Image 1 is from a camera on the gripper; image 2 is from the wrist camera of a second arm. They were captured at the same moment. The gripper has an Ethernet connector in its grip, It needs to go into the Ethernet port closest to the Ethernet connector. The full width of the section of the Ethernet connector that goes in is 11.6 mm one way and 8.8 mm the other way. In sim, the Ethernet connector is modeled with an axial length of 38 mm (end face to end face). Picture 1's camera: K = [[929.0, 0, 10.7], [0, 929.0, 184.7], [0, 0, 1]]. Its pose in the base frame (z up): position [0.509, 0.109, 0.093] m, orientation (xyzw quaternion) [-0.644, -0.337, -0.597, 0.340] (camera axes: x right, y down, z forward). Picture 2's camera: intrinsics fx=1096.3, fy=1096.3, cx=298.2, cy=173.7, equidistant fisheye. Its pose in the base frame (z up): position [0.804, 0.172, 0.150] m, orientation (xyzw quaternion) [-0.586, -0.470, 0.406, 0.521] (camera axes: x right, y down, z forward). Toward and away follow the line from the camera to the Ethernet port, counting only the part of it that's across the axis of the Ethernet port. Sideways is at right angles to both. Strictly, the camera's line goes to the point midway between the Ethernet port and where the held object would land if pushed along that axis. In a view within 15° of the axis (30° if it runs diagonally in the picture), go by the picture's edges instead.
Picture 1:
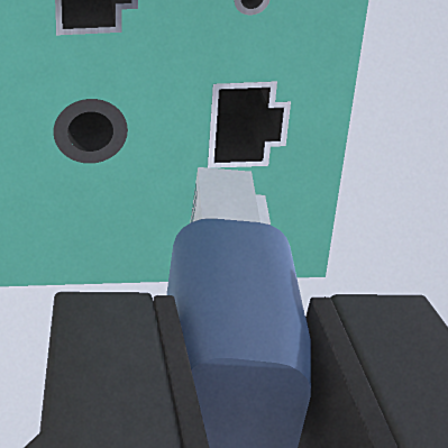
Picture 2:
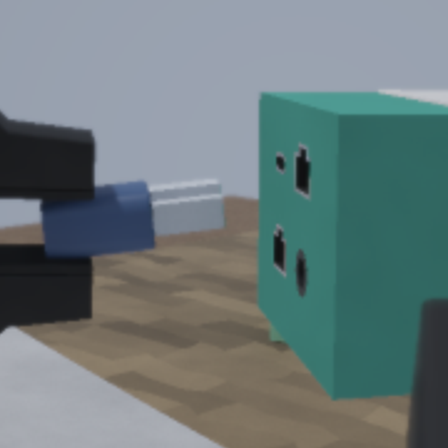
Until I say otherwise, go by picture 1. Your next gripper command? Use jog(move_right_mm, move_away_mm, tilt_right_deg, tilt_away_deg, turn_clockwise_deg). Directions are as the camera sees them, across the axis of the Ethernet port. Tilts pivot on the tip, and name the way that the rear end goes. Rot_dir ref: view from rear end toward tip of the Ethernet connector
jog(6.3, 0.5, 5, 4, -4)
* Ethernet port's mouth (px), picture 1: [241, 125]
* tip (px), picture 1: [218, 207]
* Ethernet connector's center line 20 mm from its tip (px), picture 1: [228, 302]
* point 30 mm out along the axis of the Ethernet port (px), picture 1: [288, 251]
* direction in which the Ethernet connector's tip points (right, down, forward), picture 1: [0.13, -0.51, 0.85]
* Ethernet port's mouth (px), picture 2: [302, 175]
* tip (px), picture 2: [220, 205]
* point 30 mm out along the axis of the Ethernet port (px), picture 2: [164, 177]
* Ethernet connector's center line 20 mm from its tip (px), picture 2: [127, 216]
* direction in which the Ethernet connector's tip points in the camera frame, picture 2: [0.98, -0.11, 0.17]
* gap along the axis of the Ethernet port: 18 mm
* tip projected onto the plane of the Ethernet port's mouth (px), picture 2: [304, 204]
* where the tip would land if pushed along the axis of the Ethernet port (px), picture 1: [198, 136]
